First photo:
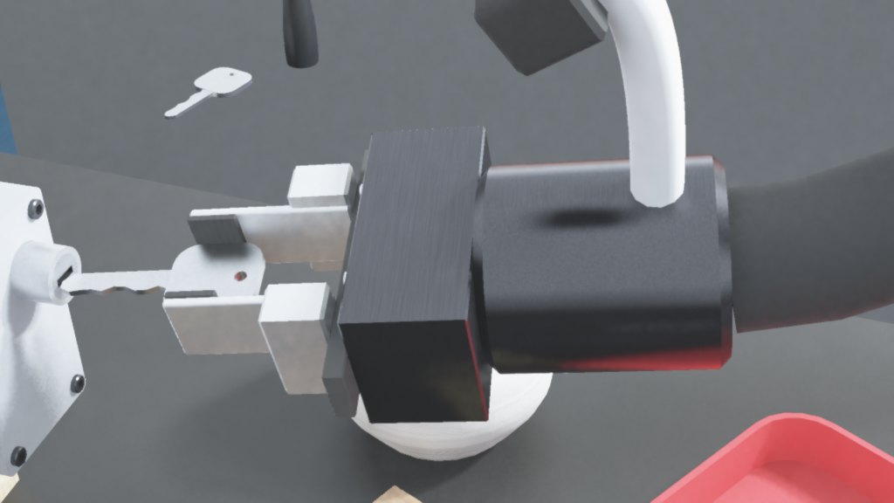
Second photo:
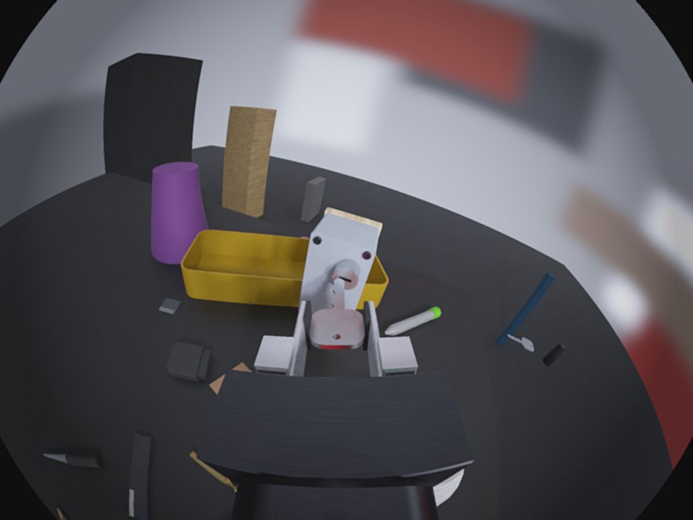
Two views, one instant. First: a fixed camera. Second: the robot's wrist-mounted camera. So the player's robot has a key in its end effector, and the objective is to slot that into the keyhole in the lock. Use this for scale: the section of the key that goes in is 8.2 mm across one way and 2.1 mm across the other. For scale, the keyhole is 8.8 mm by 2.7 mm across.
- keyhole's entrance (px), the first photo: [65, 276]
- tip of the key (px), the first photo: [63, 286]
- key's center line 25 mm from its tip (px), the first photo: [141, 283]
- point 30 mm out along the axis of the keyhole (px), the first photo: [154, 291]
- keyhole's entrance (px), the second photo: [345, 279]
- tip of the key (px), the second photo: [338, 279]
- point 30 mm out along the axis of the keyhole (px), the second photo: [335, 308]
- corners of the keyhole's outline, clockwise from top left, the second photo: [339, 276], [351, 279], [350, 282], [338, 279]
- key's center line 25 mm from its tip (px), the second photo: [337, 301]
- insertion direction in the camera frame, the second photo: [0.18, -0.50, 0.85]
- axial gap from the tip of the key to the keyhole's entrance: 2 mm
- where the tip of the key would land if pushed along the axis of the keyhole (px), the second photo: [338, 278]
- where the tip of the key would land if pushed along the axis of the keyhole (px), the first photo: [57, 285]

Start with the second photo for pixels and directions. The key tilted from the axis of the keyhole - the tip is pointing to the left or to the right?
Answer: left

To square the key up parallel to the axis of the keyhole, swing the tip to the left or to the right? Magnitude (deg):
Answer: 10° right

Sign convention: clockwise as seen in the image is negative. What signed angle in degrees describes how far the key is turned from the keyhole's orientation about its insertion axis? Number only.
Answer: 13

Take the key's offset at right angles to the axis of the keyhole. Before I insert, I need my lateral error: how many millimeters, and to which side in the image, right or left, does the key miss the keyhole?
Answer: 4 mm, left

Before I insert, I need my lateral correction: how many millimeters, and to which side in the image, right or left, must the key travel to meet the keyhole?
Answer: 4 mm, right

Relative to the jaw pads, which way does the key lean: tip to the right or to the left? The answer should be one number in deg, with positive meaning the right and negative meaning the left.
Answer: 0

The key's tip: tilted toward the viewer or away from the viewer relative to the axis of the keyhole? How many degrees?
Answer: 6° away

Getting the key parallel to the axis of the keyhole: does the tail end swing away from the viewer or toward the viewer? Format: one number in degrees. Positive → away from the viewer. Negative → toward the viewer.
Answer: 6
